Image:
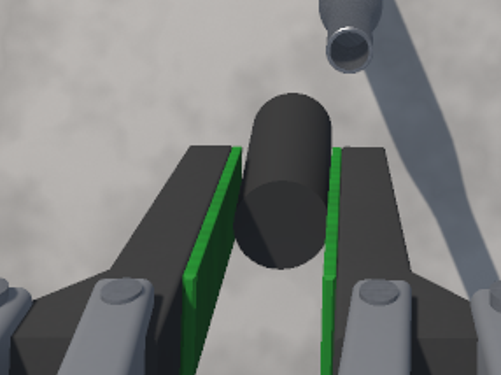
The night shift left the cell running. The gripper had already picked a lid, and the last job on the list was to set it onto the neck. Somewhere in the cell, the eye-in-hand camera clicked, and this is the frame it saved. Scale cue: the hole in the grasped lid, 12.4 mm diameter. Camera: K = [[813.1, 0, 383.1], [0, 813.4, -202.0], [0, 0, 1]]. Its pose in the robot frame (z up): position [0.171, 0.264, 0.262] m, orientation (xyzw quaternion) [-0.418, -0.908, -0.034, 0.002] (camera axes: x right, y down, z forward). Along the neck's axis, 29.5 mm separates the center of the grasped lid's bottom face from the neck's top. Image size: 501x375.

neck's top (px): [349, 51]
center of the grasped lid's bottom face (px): [292, 129]
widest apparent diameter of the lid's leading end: 79 px
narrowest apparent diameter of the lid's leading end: 73 px
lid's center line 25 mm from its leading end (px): [283, 207]
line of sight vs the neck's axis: 21°
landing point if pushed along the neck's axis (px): [302, 71]
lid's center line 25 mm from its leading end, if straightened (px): [280, 198]

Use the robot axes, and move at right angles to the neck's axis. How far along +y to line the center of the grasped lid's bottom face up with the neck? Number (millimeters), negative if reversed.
5.4

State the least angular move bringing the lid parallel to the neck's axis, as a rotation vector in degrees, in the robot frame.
[3, -2, 0]

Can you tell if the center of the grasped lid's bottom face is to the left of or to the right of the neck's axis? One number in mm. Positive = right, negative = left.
-10.7

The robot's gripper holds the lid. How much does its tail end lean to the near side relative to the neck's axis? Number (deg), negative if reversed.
-4

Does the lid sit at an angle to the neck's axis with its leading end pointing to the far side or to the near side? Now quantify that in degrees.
near side, 4°

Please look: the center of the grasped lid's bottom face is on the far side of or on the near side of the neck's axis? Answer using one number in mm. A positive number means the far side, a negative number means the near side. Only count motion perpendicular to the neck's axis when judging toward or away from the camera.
5.9

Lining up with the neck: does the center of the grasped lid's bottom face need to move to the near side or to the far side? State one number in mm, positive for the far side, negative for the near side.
-5.9

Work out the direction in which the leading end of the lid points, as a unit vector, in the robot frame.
[-0.04, -0.06, -1.00]
